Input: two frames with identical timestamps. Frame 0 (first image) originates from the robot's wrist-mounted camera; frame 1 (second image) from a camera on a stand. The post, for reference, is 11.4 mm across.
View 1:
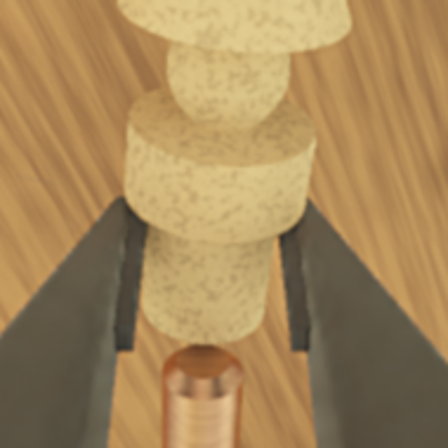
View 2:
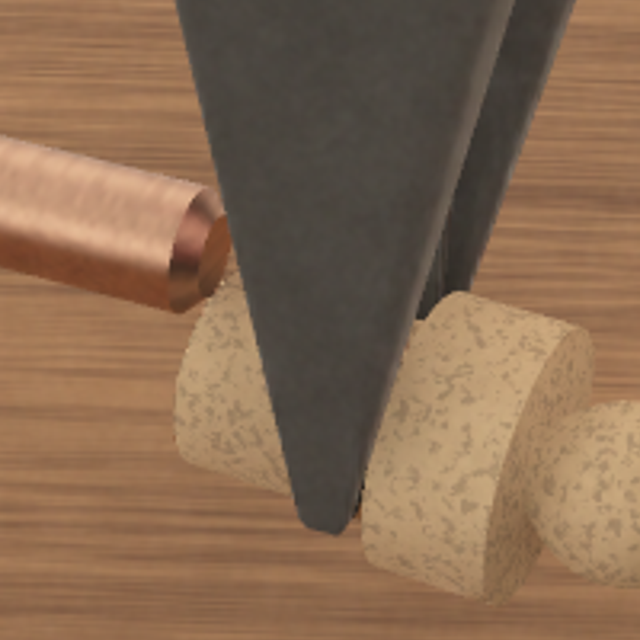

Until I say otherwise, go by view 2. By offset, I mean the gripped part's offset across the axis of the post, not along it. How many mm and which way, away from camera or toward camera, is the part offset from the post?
6.5 mm away from the camera.
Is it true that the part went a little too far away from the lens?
Yes
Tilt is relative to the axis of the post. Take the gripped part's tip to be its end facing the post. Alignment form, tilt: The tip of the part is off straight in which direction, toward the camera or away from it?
The tip is off straight by 2.8° away from the camera.
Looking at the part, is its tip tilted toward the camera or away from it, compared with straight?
away
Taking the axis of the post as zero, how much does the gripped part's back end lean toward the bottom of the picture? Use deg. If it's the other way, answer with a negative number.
2.3
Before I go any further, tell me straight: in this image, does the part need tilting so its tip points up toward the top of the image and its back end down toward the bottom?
No
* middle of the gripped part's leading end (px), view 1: (202, 305)
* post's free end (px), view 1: (203, 360)
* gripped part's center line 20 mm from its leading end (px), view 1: (215, 189)
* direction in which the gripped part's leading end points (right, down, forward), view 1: [-0.09, 0.87, 0.48]
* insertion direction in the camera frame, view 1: [-0.03, 0.87, 0.49]
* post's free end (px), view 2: (215, 256)
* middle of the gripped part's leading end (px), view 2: (218, 365)
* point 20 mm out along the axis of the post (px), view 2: (434, 312)
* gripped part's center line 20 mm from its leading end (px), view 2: (426, 431)
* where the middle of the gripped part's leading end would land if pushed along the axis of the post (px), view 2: (211, 363)
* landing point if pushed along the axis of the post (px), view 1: (202, 309)
